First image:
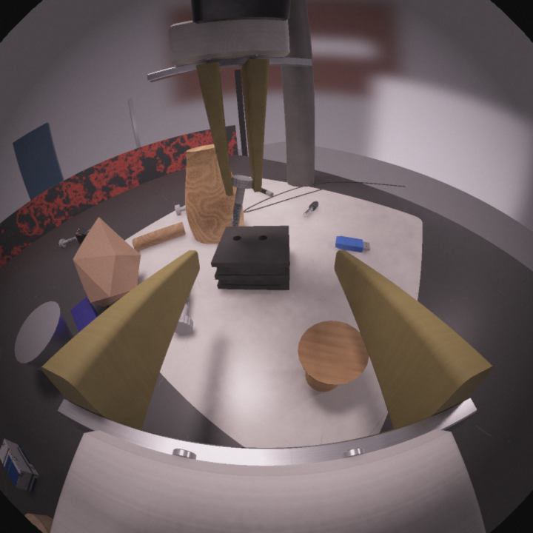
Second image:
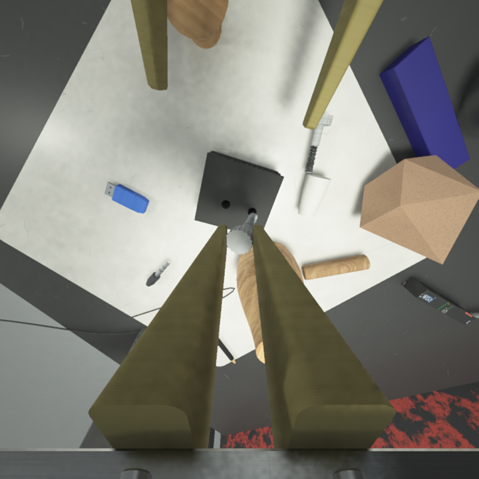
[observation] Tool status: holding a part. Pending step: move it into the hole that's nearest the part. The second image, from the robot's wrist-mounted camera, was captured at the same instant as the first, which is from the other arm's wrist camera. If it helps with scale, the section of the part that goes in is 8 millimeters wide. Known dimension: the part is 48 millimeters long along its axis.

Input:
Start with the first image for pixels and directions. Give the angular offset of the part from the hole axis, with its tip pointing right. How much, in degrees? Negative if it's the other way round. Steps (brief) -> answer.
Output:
Tip at (234, 225)
30 mm back along its center line: (239, 196)
If it were straight, that would be at (230, 196)
The difference has a component of 9.0 px right
At about 1.11 px/mm, that's 9.0 / 1.11 = 8.1 mm
Its rear end leans asin(8.1 / 30) = 16° that way, so its tip points left
Final answer: -16

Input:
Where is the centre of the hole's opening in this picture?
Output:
(236, 238)

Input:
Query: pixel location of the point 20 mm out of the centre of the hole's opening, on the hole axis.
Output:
(234, 220)

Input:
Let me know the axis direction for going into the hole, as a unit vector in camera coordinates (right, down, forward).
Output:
[0.06, 0.76, 0.64]

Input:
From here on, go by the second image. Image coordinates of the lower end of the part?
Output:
(253, 216)

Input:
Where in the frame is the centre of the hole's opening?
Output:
(252, 212)

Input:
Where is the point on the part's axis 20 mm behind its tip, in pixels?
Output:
(248, 226)

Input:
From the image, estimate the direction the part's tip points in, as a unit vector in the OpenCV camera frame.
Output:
[0.27, -0.47, 0.84]

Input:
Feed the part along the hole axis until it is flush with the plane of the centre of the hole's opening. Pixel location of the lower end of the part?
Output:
(252, 211)

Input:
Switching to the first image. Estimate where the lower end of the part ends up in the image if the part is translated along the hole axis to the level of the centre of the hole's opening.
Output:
(237, 238)

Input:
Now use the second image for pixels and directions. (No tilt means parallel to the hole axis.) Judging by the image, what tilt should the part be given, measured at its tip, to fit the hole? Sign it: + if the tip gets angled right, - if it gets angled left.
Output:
-16°

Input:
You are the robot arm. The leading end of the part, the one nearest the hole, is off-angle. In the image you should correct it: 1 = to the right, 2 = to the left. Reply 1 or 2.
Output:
2
